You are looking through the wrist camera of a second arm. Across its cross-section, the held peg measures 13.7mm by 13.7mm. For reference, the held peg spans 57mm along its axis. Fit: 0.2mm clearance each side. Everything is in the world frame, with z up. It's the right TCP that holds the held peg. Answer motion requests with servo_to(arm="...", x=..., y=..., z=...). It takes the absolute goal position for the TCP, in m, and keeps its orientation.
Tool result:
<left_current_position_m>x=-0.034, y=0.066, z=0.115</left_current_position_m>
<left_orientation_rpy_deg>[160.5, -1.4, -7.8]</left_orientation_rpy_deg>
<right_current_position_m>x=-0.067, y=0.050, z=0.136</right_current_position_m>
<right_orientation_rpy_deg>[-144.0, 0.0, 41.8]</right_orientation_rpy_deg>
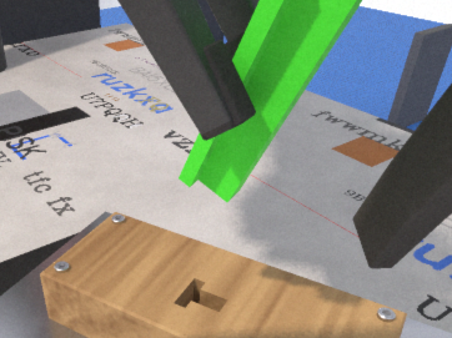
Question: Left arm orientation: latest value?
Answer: [160.5, -1.4, -7.8]

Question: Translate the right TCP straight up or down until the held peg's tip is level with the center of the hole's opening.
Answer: servo_to(arm="right", x=-0.067, y=0.050, z=0.093)
